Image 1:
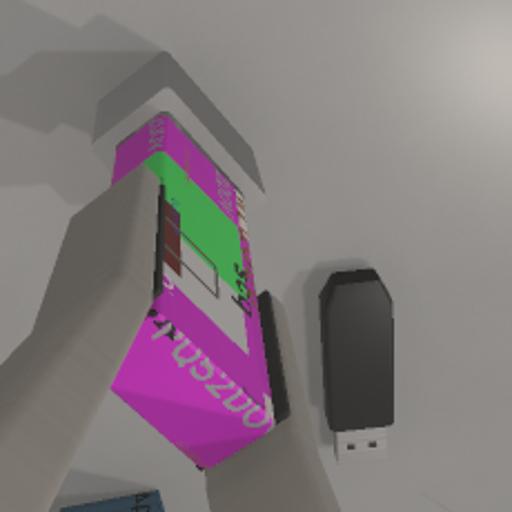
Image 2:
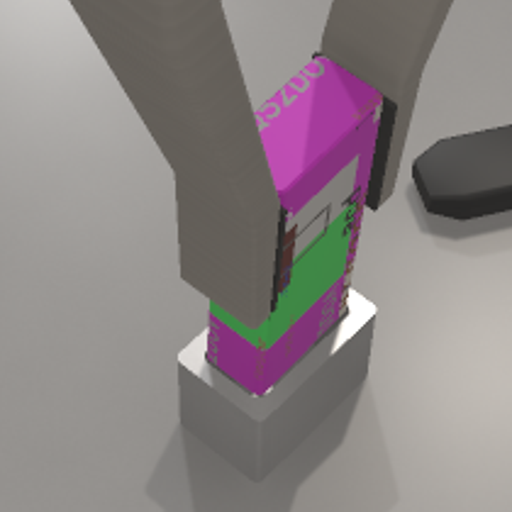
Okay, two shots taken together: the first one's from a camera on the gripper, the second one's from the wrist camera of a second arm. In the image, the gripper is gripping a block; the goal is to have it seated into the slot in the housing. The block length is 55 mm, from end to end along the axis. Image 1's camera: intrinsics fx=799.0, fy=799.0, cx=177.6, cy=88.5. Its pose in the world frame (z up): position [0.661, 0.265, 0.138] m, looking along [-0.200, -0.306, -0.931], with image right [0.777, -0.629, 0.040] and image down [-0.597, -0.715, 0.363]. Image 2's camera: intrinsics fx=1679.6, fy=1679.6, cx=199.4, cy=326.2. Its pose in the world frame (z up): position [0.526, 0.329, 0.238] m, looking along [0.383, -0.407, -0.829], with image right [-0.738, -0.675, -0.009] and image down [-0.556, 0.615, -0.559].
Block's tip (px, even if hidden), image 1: (179, 174)
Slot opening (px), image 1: (180, 174)
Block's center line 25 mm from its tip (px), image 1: (180, 252)
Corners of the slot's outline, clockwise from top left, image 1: (110, 148), (165, 106), (247, 198), (194, 236)
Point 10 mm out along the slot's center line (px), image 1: (182, 200)
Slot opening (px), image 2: (277, 333)
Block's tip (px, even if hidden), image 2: (277, 332)
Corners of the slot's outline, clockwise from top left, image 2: (199, 356), (296, 268), (354, 309), (258, 401)
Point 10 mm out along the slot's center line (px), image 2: (279, 298)
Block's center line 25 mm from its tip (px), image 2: (286, 246)
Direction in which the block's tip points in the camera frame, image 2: [-0.02, 0.53, 0.85]
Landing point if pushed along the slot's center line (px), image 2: (277, 333)
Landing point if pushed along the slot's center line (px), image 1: (179, 173)

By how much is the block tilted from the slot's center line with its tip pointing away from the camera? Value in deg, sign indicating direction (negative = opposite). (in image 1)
-1

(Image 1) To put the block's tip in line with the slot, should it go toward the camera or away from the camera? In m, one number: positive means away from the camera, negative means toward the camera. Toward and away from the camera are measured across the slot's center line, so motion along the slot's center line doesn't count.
0.0002

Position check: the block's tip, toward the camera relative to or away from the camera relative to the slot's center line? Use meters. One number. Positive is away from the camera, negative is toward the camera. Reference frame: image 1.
-0.0002

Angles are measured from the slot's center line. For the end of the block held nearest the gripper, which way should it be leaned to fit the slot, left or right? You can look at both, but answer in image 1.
right

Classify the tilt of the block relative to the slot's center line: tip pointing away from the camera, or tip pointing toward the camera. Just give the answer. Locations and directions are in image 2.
Away

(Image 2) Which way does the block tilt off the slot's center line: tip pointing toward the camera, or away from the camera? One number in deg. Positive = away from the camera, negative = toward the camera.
2
